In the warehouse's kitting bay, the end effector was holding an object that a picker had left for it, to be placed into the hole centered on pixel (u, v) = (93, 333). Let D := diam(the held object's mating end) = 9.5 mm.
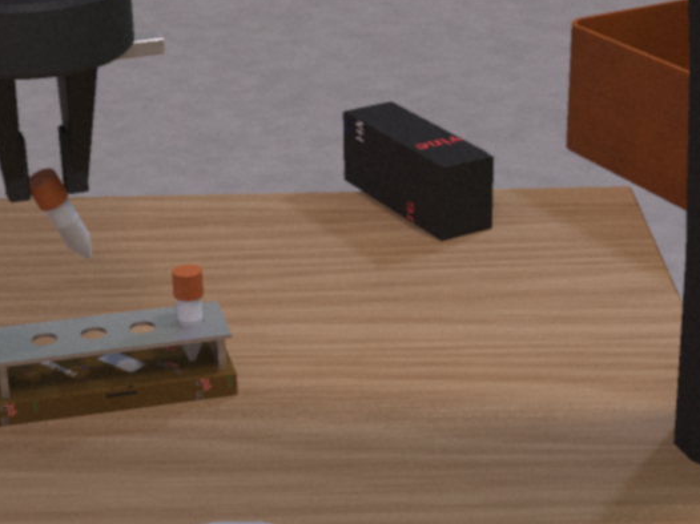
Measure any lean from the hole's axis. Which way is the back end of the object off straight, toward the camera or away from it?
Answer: Toward the camera, by 10°.
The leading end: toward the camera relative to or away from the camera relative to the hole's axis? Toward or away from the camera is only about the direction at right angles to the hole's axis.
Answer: Toward
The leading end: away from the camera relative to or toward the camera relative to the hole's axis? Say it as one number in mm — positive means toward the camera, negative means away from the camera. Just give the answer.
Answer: 7
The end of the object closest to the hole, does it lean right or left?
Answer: It leans right.
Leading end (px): (88, 257)
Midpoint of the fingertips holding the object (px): (47, 192)
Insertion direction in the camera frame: [0.02, 0.90, 0.44]
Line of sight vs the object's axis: 59 degrees
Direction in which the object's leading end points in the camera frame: [0.36, 0.71, 0.60]
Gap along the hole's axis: 35 mm
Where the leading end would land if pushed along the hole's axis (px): (96, 340)
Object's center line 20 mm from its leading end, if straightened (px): (84, 208)
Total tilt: 24 degrees
